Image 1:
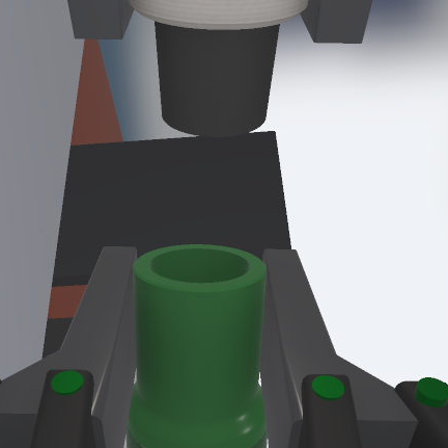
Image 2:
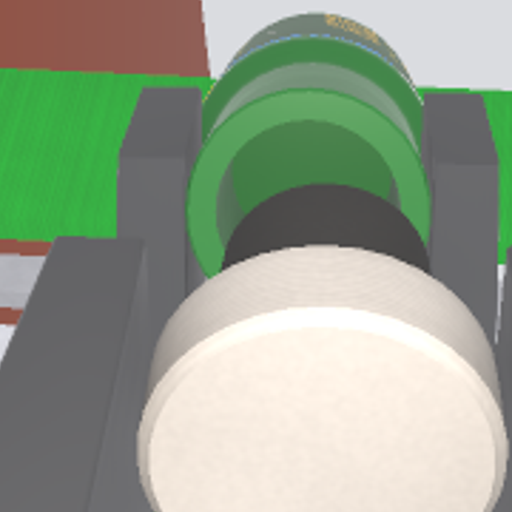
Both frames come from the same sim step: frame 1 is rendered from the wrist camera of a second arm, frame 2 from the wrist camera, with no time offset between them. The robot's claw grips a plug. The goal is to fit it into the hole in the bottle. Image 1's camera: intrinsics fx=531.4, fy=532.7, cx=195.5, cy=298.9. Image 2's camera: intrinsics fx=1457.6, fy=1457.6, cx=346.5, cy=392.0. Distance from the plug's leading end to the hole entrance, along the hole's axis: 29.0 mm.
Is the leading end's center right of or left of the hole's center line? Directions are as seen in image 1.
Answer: Right
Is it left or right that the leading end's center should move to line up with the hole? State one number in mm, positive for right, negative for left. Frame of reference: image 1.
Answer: -2.1
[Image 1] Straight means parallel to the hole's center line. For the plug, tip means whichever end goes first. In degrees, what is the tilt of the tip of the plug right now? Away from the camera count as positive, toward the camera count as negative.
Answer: +18°
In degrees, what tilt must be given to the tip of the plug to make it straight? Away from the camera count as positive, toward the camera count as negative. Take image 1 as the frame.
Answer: -18°
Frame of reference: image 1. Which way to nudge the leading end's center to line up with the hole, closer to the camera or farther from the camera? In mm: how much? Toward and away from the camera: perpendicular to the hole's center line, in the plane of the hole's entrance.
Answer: Farther, 0.1 mm
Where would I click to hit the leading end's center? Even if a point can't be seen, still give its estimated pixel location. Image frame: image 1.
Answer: (213, 114)
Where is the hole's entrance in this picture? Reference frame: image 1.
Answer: (199, 264)
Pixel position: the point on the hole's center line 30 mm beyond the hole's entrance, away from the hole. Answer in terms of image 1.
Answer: (202, 108)
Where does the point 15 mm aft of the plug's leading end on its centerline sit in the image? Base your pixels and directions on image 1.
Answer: (216, 24)
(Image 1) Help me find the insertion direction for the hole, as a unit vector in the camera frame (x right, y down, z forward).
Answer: [-0.01, 0.92, 0.40]
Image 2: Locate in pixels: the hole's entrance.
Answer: (308, 213)
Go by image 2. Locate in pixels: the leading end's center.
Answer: (325, 275)
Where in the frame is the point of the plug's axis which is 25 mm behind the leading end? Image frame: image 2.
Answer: (322, 444)
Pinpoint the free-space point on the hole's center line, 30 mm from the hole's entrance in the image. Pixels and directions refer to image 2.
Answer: (302, 276)
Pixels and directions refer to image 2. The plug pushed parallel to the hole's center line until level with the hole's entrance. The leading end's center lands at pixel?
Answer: (327, 214)
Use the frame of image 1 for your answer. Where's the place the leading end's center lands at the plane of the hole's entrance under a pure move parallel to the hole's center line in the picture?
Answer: (209, 264)
